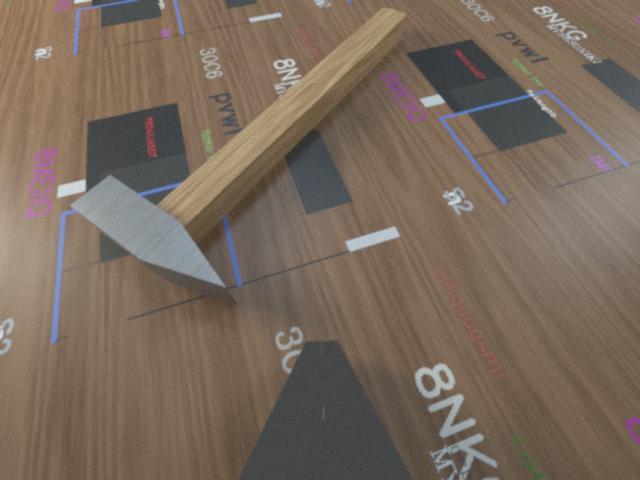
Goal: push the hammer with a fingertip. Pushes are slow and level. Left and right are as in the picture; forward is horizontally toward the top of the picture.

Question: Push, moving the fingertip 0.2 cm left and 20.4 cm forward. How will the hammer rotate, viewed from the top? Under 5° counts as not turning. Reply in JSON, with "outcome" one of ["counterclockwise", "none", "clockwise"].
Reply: {"outcome": "counterclockwise"}
